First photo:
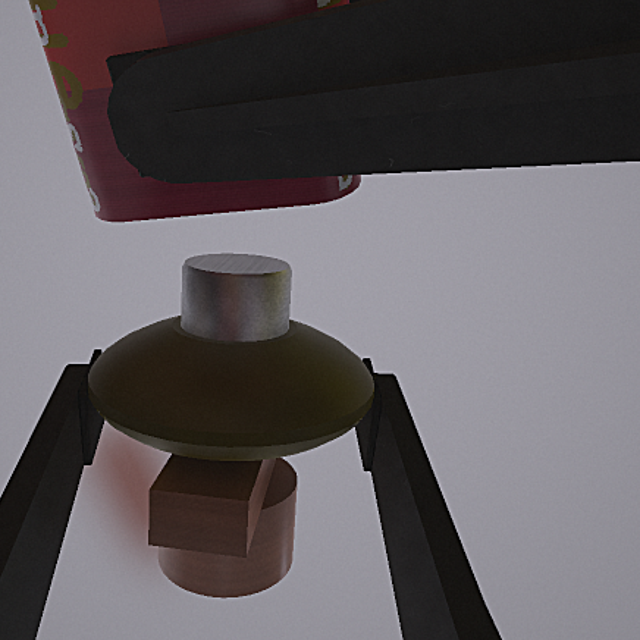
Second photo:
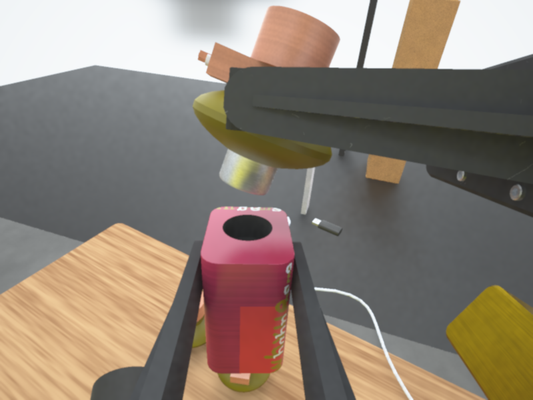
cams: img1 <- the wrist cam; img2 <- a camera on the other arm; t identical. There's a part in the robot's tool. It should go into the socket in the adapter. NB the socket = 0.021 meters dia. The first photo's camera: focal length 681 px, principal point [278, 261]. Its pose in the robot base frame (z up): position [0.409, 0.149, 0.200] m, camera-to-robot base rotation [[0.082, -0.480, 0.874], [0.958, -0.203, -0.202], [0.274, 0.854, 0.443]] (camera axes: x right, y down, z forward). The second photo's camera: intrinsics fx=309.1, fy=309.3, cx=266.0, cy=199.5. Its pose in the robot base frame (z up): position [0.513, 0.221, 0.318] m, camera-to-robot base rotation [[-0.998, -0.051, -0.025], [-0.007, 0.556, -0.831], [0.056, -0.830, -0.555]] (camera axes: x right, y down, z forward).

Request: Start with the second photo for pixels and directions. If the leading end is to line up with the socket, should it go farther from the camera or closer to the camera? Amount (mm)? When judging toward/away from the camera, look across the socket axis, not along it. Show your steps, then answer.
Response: The second photo: leading end at [243, 184], socket at [247, 226]
The first photo: leading end at [237, 262], socket at [216, 170]
Let g be the gap along the axis, d the offset away from the second photo's camera, and s the offset to the right in the second photo
s ≈ -2.1 mm
In the second photo it looks 16.5 mm out along the axis: 0.85 g + 0.52 d = 16.5
In the first photo it looks 0.3 mm across the axis (right is positive): -0.96 d - 0.28 s = 0.3
Solving: g = 19.2 mm, d = 0.3 mm
=> Closer, 0.3 mm
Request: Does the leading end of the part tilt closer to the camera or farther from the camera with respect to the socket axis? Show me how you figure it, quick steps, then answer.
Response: If it were straight, the part would be seen about 66° from end-on
It's seen about 76° from end-on
Its rear end leans 76 - 66 = 10° farther from the camera, so its leading end points closer to the camera
=> Closer
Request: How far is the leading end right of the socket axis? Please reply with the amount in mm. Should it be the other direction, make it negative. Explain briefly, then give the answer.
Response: Leading end at [243, 184], socket at [247, 226]
Gap along the axis ≈ 19.2 mm
Pushed straight in, it lands at [242, 226]
Its miss has a component of 4.9 px left
Scale that way ≈ 2.38 px/mm
Offset = 4.9 / 2.38 = 2.1 mm
=> -2.1
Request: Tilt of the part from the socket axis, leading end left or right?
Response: Left
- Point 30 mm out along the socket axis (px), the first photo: [247, 317]
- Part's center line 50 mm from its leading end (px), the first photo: [227, 508]
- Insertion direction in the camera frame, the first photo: [-0.15, -0.87, -0.47]
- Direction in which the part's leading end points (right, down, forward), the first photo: [0.05, -0.98, -0.19]
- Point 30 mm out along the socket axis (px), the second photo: [249, 158]
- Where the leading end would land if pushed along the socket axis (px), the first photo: [217, 166]
